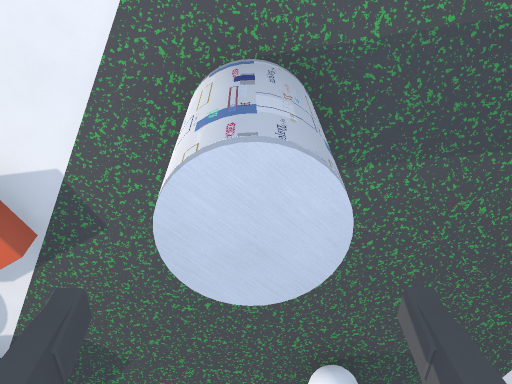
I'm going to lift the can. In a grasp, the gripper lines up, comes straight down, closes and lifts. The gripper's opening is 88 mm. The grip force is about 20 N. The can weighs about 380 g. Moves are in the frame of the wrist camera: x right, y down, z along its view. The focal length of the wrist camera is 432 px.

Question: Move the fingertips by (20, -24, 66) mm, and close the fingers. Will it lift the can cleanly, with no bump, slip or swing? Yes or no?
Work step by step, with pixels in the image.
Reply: Open fingertips: (195, 208) and (396, 208)
Their height above the table: 81 mm
Way in: a finger hits the can at (167, 259).
Answer: No
